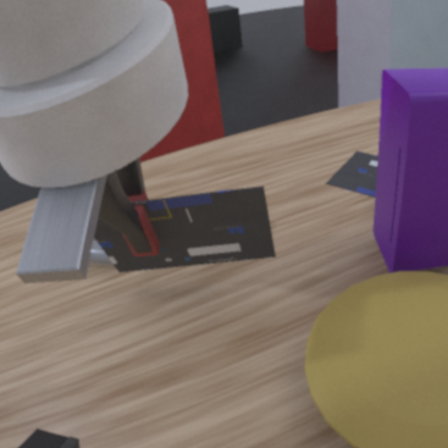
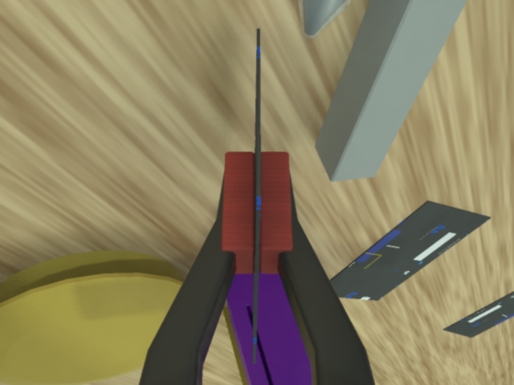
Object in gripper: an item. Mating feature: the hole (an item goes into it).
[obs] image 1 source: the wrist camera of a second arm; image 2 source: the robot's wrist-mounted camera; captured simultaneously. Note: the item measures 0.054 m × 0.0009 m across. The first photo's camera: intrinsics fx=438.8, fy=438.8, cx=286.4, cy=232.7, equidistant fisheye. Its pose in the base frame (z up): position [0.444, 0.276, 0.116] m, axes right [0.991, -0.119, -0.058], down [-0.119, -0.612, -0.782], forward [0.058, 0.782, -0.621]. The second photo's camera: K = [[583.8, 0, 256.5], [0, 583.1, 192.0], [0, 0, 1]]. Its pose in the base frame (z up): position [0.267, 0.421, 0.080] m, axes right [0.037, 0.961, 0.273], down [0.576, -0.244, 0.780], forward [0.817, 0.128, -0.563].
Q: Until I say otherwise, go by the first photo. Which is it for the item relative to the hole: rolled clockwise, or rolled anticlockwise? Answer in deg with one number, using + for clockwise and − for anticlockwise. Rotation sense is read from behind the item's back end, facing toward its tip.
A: +16
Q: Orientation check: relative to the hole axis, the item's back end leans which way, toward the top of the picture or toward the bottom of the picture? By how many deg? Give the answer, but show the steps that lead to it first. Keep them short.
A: Tip at (270, 225)
50 mm back along its center line: (166, 236)
If it were straight, that would be at (164, 237)
The difference has a component of 1.1 px toward the top of the picture
At about 2.12 px/mm, that's 1.1 / 2.12 = 0.5 mm
Its back end leans asin(0.5 / 50) = 1° that way, so its tip points toward the bottom of the picture
=> up, 1 degree
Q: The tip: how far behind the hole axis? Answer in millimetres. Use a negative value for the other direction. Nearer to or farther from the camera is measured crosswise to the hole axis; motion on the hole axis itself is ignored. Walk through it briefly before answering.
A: The first photo: tip at (270, 225), hole at (395, 199)
The second photo: tip at (254, 287), hole at (265, 363)
Let g be the gap along the axis, d the offset away from the first photo's camera, and s the offset downward in the first photo
s ≈ 5.2 mm
In the first photo it looks 57.9 mm out along the axis: 0.95 g + 0.31 d = 57.9
In the second photo it looks -1.6 mm across the axis (right is positive): 0.66 d - 0.75 s = -1.6
Solving: g = 59.8 mm, d = 3.5 mm
=> +3.5
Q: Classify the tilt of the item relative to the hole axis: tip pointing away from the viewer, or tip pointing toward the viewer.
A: toward
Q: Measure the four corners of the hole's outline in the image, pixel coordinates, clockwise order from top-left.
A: (399, 148), (400, 150), (390, 243), (390, 241)
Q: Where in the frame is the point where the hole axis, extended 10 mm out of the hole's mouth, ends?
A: (375, 201)
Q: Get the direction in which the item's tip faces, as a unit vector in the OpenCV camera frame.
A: [0.99, -0.11, -0.01]
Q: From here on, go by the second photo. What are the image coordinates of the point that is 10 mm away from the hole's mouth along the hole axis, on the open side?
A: (264, 355)
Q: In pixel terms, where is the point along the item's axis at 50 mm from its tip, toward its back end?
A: (256, 198)
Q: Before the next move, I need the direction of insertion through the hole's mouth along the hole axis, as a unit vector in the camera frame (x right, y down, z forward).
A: [0.04, 0.58, 0.82]
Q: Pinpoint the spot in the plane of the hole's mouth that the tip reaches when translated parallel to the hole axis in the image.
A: (260, 349)
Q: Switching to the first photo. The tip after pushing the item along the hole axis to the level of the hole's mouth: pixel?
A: (394, 210)
